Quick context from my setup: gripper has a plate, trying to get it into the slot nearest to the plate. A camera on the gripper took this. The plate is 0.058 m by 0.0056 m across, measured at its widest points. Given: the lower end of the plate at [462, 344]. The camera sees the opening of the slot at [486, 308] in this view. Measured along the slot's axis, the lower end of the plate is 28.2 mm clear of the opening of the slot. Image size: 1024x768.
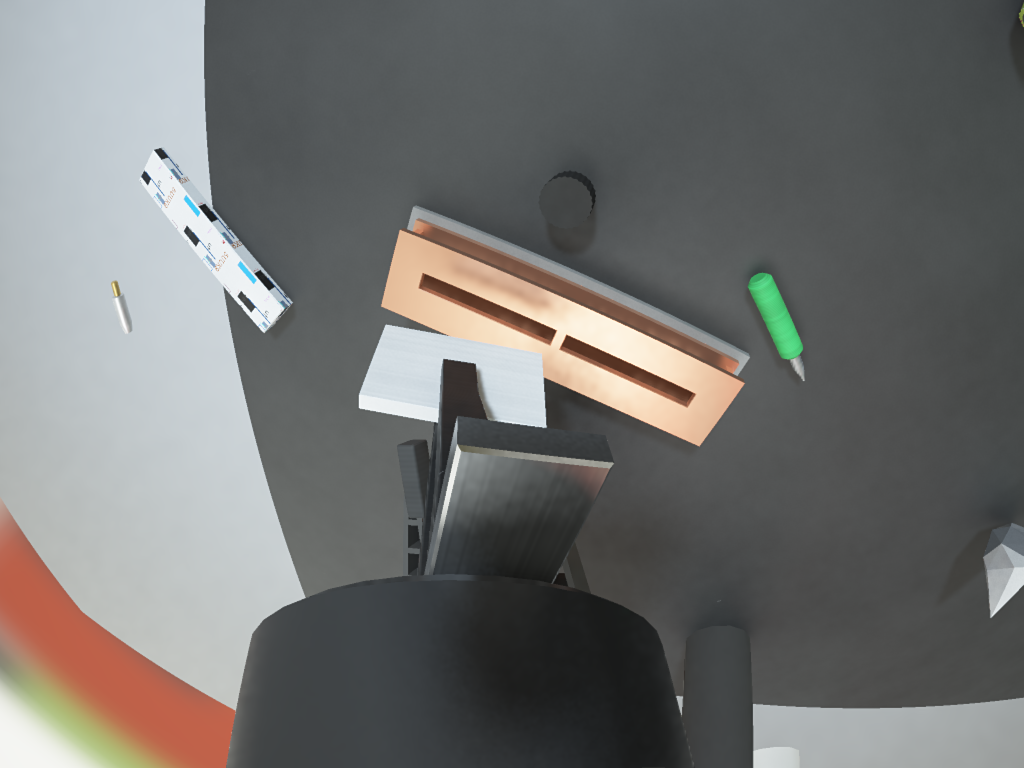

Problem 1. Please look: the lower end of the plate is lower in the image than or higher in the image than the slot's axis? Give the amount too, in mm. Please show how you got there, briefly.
Leading end at [462, 344], slot at [486, 308]
Gap along the axis ≈ 28.2 mm
Pushed straight in, it lands at [484, 313]
Its miss has a component of 4.9 px down in the image
Scale that way ≈ 2.22 px/mm
Offset = 4.9 / 2.22 = 2.2 mm
Answer: 2.2 mm lower
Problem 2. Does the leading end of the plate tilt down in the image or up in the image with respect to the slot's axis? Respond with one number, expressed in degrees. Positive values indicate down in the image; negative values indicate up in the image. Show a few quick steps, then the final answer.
Leading end at [462, 344]
10 mm back along its center line: [460, 360]
If it were straight, that would be at [454, 358]
The difference has a component of 2.4 px down in the image
At about 2.49 px/mm, that's 2.4 / 2.49 = 1.0 mm
Its tail end leans asin(1.0 / 10) = 6° that way, so its leading end points up in the image
Answer: -6
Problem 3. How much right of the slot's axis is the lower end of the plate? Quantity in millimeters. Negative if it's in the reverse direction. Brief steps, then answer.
Leading end at [462, 344], slot at [486, 308]
Gap along the axis ≈ 28.2 mm
Pushed straight in, it lands at [484, 313]
Its miss has a component of 1.9 px left
Scale that way ≈ 2.35 px/mm
Offset = 1.9 / 2.35 = 0.8 mm
Answer: -0.8
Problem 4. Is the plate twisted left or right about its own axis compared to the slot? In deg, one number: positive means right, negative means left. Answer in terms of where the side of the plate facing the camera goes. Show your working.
Across its leading end, its midline runs from [385, 330] to [539, 359]
Matched to the slot, that would run from [386, 323] to [537, 366]
So it's rolled about 6° left
Answer: -6
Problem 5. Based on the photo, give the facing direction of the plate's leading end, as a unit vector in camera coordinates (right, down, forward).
[0.01, -0.62, 0.79]
